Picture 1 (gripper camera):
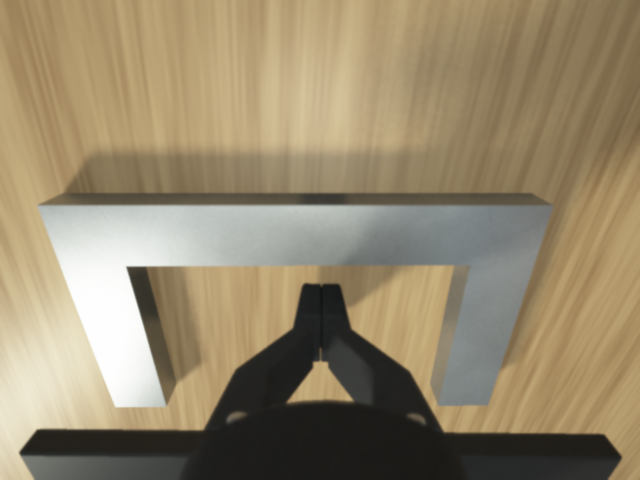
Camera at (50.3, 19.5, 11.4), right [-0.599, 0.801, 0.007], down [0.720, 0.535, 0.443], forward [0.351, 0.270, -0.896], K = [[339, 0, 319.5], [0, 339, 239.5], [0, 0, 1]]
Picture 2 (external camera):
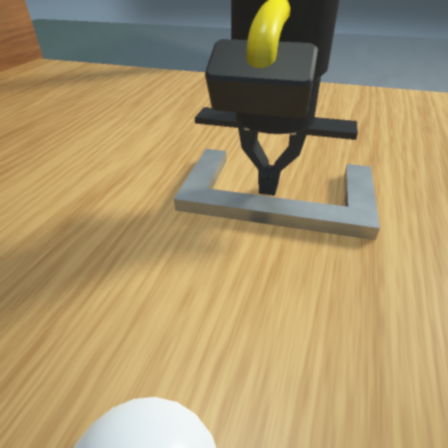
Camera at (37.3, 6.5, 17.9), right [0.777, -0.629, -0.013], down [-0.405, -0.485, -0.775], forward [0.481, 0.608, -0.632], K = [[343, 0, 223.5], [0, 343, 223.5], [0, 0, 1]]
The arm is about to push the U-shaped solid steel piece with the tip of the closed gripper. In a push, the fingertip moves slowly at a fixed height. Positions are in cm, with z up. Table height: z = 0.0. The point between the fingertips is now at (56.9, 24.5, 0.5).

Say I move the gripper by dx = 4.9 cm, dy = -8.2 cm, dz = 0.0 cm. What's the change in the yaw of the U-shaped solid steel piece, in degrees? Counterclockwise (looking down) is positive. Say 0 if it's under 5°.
0

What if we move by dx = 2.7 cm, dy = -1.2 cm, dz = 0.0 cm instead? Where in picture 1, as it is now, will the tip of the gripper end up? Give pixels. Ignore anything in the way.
(258, 334)
